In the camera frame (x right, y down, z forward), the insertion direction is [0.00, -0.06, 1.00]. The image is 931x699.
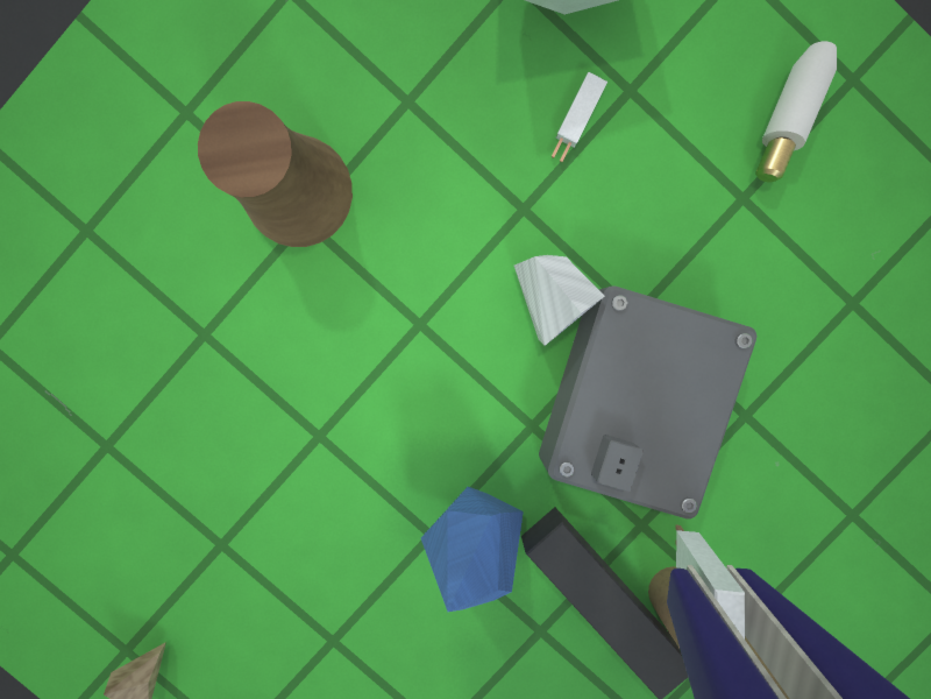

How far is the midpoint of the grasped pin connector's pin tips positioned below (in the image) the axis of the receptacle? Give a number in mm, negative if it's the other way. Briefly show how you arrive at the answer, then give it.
Tip at (677, 534), receptacle at (620, 466)
Gap along the axis ≈ 41.3 mm
Pushed straight in, it lands at (617, 474)
Its miss has a component of 8.3 px toward the bottom of the picture
Scale that way ≈ 2.99 px/mm
Offset = 8.3 / 2.99 = 2.8 mm
Answer: 2.8
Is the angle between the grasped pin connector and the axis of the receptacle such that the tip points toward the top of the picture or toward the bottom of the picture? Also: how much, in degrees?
Down, 3°
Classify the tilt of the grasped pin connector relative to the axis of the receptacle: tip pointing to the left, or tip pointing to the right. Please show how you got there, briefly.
Tip at (677, 534)
30 mm back along its center line: (724, 607)
If it were straight, that would be at (764, 620)
The difference has a component of 37.4 px to the left
At about 5.95 px/mm, that's 37.4 / 5.95 = 6.3 mm
Its rear end leans asin(6.3 / 30) = 12° that way, so its tip points to the right
Answer: Right
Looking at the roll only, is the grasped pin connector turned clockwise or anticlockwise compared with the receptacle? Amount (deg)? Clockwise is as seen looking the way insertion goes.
Anticlockwise, 17°
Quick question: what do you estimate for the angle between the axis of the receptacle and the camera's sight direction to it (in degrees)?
26°
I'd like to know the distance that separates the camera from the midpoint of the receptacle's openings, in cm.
15.8 cm
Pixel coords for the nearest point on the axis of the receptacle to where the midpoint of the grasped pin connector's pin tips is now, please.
(682, 523)
